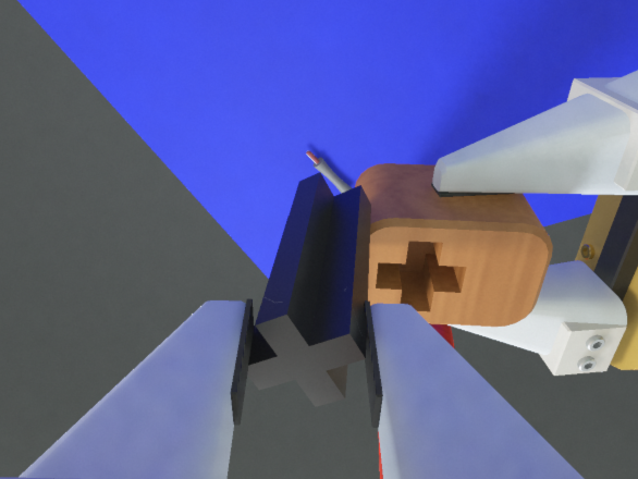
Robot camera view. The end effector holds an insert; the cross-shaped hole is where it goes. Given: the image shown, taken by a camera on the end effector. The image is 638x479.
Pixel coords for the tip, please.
(329, 210)

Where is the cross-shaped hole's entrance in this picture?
(420, 277)

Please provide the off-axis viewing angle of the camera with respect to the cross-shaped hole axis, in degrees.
37

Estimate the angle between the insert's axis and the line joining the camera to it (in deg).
29

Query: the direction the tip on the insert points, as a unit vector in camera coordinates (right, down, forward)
[0.12, -0.53, 0.84]

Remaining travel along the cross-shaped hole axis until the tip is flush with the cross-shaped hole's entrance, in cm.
0.06 cm

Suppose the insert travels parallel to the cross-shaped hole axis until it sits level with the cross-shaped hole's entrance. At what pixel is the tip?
(329, 208)

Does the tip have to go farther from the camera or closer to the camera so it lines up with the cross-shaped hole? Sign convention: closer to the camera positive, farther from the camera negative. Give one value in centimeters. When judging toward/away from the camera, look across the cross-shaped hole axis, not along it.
-2.10

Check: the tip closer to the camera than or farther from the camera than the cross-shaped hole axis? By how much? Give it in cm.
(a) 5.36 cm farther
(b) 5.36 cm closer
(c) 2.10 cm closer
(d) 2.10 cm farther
c

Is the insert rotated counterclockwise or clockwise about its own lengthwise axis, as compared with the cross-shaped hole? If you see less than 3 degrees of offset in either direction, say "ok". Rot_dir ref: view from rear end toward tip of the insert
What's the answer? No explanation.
counterclockwise

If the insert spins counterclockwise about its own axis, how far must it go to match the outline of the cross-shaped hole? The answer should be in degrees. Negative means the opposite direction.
-29

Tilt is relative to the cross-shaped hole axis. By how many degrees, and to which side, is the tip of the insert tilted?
3° to the right

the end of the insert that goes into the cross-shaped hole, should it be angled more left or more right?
left

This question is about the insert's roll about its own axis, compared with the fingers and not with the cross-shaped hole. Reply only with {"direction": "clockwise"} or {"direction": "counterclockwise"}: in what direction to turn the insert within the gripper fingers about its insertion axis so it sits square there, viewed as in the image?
{"direction": "clockwise"}
